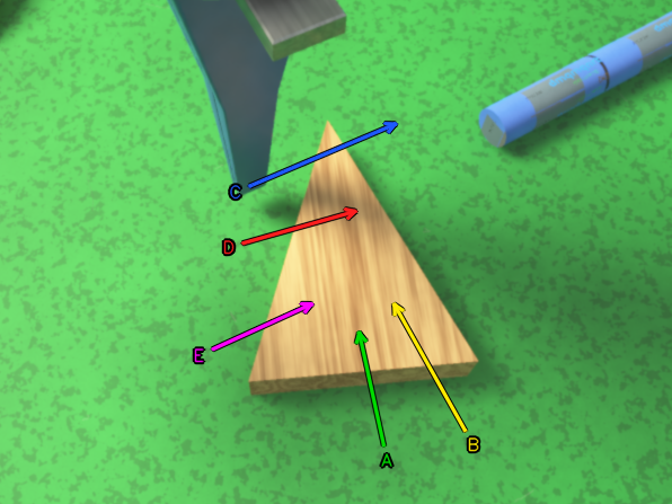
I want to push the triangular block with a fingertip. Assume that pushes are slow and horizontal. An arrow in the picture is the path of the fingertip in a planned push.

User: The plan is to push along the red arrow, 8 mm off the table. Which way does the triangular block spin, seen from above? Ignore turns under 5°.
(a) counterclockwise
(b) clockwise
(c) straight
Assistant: b
